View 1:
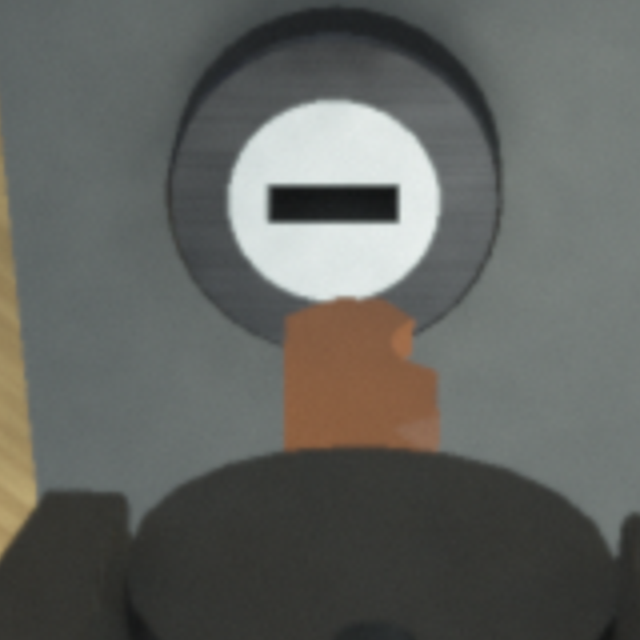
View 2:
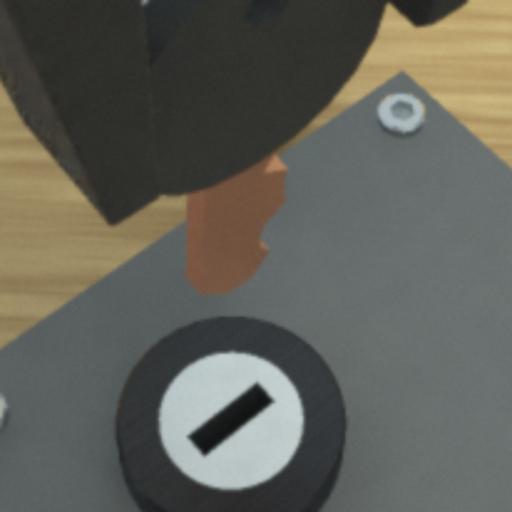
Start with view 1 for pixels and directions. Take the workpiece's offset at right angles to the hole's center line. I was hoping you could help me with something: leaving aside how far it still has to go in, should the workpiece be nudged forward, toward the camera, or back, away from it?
back
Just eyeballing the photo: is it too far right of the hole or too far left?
It's too far right.
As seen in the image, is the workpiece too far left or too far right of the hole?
Too far right
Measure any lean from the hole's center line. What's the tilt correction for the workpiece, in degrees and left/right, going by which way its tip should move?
3° right
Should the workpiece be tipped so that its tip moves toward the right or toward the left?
Its tip should move toward the right.
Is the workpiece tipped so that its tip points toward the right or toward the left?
Its tip points toward the left.
